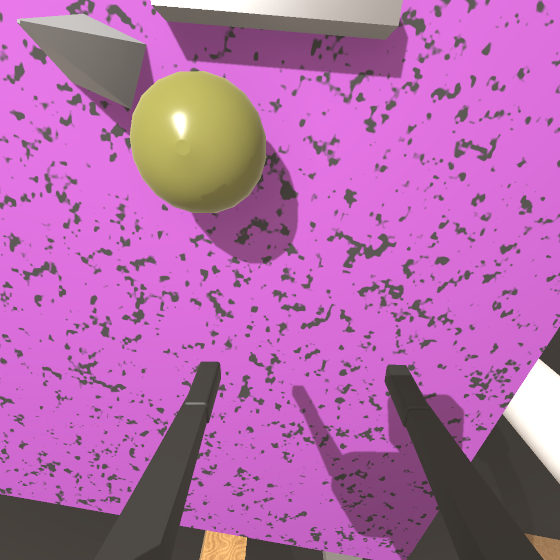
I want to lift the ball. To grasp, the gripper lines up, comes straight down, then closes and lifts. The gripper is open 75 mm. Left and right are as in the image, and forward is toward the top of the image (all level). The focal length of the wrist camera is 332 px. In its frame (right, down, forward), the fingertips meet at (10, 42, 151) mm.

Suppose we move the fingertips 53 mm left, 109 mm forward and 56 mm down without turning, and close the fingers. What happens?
It's held firmly, and lifts cleanly.

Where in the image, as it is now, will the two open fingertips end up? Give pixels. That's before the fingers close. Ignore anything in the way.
(118, 115) and (270, 117)
